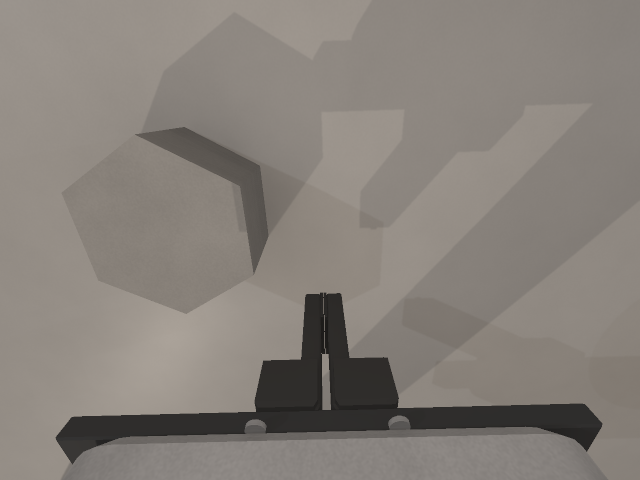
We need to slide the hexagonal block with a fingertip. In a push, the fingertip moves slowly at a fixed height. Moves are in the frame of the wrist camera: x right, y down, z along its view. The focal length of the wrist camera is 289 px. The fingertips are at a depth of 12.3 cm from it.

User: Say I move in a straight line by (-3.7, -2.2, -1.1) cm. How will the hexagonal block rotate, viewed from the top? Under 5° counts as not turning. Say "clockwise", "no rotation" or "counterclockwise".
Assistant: no rotation

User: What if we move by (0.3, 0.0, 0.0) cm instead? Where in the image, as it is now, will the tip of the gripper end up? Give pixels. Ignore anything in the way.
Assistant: (330, 310)

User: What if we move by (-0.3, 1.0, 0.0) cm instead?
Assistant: (317, 333)

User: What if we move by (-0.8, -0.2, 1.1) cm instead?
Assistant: (307, 300)
